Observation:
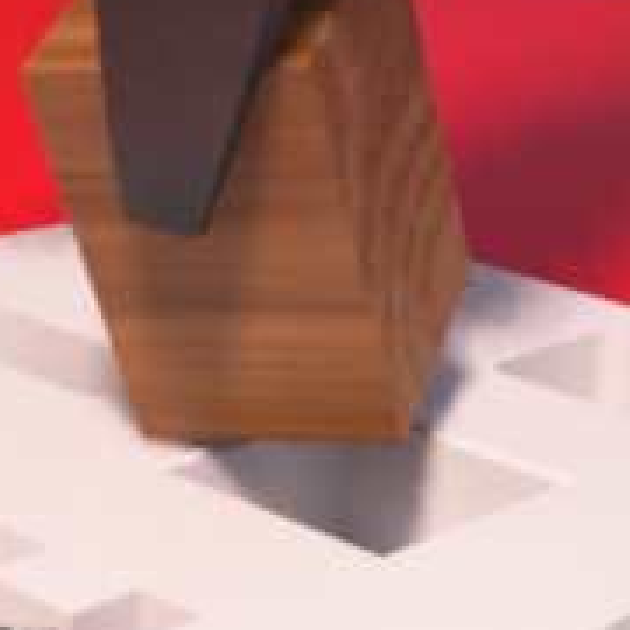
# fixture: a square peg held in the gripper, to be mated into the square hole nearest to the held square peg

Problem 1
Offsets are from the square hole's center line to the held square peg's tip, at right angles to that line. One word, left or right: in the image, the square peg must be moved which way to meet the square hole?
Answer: right
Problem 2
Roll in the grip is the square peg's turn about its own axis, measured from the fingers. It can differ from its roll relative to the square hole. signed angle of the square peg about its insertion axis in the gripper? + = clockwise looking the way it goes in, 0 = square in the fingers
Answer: +3°
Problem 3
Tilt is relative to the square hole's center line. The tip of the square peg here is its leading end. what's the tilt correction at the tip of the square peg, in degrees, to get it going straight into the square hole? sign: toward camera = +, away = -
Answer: +22°
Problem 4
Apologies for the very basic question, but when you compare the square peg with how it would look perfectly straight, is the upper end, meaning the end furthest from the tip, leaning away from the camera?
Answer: No
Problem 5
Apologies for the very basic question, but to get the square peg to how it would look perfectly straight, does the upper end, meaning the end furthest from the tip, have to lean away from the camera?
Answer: Yes
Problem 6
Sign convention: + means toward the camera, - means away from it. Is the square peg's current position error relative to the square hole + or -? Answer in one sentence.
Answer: The error is -.
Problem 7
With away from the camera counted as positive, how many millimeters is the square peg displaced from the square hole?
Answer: 14.4 mm
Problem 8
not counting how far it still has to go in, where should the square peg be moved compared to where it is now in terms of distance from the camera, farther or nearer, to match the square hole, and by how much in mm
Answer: nearer, 14.4 mm
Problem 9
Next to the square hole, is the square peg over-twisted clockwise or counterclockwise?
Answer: counterclockwise
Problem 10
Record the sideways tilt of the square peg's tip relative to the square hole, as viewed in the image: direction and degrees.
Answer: Right, 15°
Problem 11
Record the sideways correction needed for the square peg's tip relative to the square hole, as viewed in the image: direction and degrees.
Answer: Left, 15°
